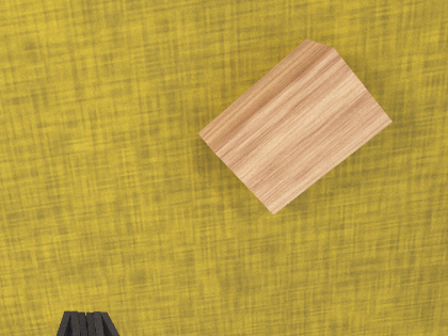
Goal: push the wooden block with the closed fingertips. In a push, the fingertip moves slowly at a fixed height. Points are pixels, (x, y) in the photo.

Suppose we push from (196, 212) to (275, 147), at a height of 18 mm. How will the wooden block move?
It slides along with almost no turn.
